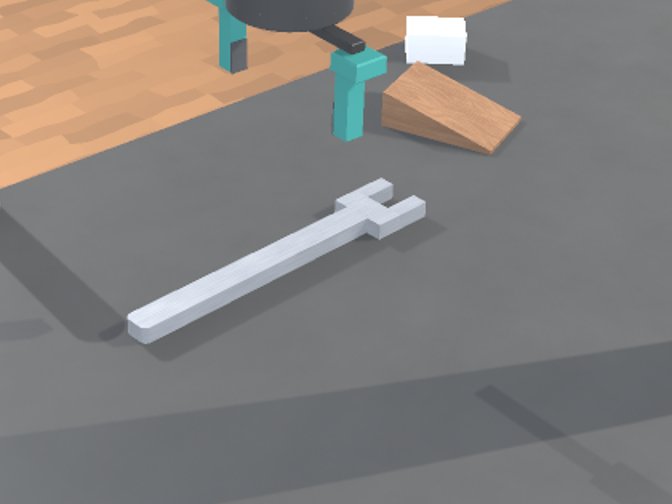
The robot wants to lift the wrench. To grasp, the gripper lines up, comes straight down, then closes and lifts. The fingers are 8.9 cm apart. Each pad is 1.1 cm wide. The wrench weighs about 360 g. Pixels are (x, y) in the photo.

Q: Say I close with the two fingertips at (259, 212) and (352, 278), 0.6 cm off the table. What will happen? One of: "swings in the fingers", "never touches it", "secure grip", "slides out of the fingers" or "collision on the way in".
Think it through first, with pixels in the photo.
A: Way in: clear.
The fingers overlap it by 0.4 cm from their tips.
Width at the pads: 1.8 cm
Once gripped, the pads press on it about 5° from head-on.
Weight: about 360 g
Center of mass: (290, 252), 1.1 cm horizontally from the middle of where it's gripped
The pads can hold that.
Answer: secure grip
